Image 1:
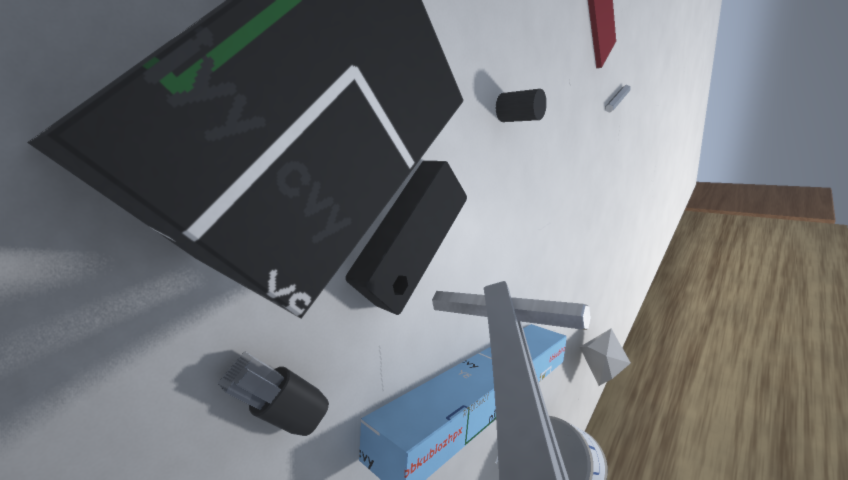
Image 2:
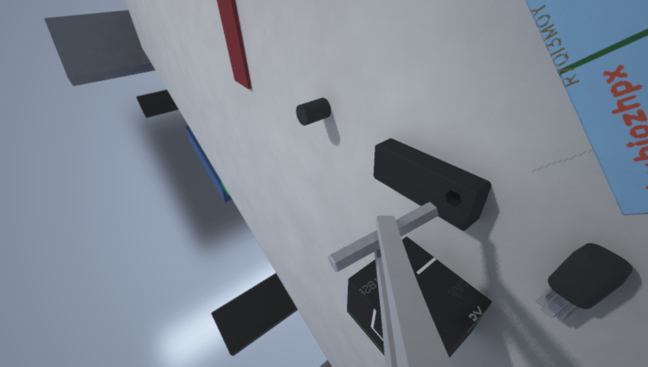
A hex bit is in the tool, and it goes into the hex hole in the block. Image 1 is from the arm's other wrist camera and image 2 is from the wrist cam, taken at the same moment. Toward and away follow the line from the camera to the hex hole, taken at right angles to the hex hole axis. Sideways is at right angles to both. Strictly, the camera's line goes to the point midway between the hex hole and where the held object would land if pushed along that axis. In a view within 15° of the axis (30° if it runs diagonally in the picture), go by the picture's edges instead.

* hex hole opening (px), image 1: (400, 285)
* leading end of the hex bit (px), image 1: (437, 300)
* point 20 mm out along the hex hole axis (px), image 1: (437, 297)
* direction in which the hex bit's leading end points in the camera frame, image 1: [-0.77, 0.02, 0.64]
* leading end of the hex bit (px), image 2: (432, 209)
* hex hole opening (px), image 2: (453, 198)
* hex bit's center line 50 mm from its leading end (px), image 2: (342, 258)
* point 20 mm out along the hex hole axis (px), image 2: (429, 215)
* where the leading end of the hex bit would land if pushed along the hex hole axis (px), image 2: (454, 193)
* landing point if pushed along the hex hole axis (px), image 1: (404, 289)
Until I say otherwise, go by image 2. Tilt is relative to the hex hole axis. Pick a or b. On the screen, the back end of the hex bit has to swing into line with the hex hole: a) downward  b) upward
a
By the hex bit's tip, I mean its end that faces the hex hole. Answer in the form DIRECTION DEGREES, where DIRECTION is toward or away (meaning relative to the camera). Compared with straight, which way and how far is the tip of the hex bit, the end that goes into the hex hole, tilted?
toward 9
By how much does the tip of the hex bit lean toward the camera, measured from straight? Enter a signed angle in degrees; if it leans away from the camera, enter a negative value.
9°
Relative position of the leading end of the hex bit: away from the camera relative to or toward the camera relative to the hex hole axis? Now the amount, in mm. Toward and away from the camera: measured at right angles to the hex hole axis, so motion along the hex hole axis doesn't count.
toward, 2.8 mm
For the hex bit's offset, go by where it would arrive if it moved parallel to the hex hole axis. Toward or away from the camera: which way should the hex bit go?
Away from the camera
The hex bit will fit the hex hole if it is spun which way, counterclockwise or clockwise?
counterclockwise
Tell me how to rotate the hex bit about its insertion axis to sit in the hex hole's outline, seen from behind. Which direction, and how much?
Counterclockwise, 7 degrees
